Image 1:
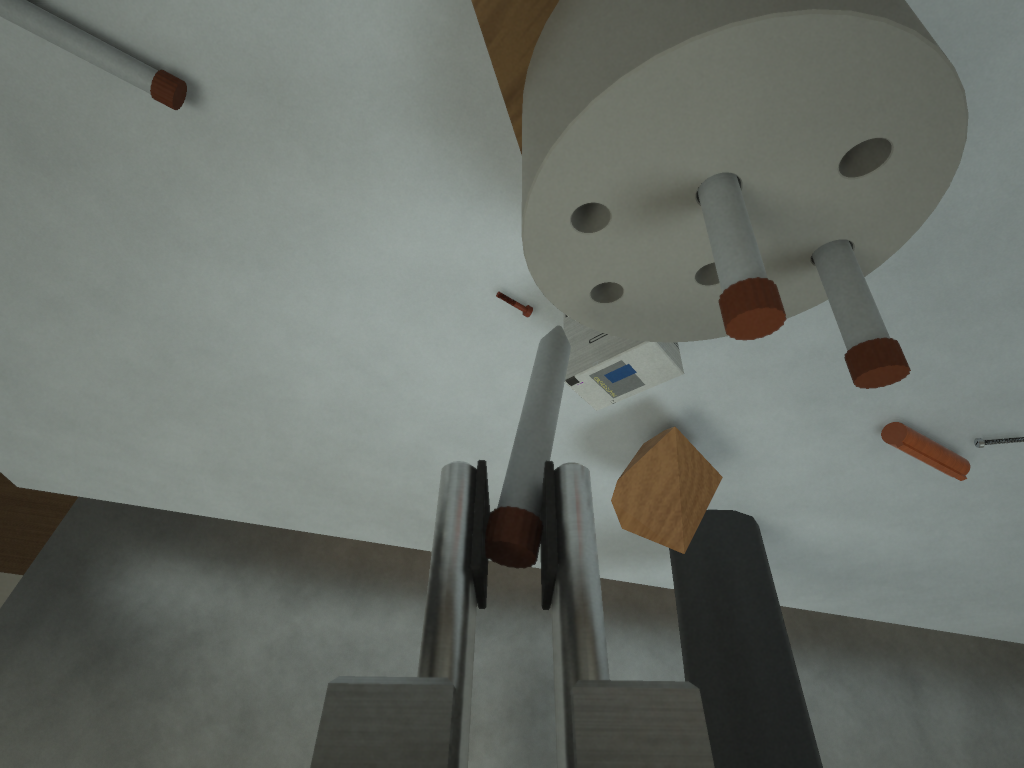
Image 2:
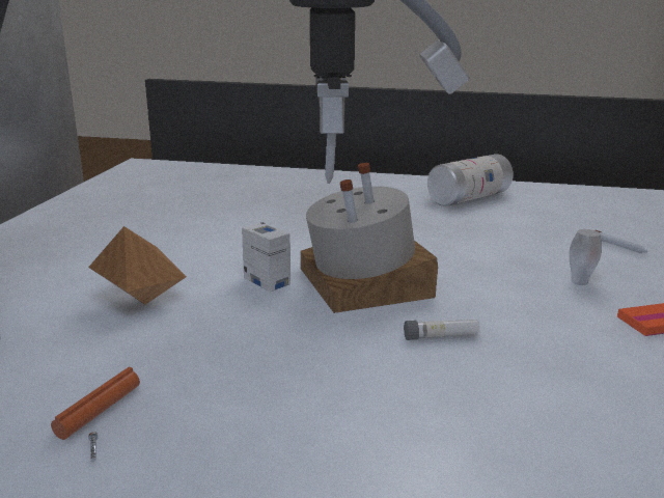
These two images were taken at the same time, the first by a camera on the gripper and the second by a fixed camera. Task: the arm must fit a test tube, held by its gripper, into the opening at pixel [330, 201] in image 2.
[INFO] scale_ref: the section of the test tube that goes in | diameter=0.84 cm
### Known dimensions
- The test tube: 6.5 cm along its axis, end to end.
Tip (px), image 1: (558,328)
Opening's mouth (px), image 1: (607,293)
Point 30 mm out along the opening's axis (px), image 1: (616,385)
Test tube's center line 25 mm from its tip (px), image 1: (544,395)
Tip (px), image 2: (328,183)
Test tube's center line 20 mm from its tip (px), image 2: (330,163)
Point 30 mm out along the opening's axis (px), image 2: (325,172)
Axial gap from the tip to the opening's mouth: 13.0 mm
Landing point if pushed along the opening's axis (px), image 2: (331,196)
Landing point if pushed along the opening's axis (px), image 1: (557,291)
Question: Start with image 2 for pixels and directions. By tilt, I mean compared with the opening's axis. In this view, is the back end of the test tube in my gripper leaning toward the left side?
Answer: No
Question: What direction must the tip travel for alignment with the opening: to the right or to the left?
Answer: Left
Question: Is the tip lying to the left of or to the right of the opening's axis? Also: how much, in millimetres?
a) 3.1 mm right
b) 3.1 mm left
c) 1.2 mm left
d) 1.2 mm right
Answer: d
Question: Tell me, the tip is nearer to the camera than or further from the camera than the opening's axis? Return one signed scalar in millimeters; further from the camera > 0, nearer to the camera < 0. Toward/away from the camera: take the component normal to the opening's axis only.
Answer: +14.2
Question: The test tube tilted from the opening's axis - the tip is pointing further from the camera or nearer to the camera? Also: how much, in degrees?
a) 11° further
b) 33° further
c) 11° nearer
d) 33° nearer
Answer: c
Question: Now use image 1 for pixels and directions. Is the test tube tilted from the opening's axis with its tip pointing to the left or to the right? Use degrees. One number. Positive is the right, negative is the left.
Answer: +8
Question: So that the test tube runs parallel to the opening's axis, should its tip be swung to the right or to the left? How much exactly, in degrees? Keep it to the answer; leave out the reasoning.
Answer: 8° left
